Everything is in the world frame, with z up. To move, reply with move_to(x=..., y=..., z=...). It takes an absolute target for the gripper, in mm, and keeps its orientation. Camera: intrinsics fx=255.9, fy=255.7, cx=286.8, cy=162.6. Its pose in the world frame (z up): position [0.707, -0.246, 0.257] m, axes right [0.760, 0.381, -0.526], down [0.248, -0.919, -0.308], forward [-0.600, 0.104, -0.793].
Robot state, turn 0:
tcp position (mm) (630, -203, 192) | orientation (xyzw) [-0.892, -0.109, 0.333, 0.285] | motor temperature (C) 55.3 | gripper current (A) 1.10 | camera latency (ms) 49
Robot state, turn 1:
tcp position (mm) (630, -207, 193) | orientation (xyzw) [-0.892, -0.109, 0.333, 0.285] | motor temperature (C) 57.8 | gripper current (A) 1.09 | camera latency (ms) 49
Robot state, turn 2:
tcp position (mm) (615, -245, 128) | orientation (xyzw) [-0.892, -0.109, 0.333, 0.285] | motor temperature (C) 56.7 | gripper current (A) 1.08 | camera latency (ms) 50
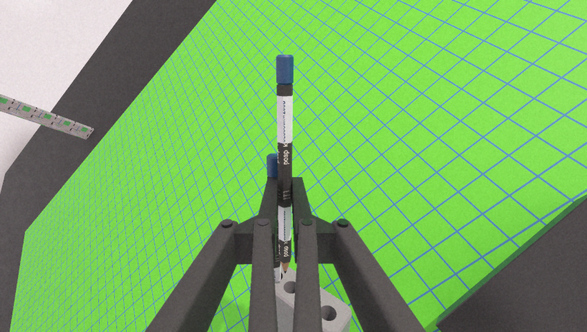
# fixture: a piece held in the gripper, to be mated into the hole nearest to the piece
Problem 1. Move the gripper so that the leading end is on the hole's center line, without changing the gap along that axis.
move_to(x=619, y=-244, z=126)

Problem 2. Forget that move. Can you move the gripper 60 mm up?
move_to(x=615, y=-245, z=188)
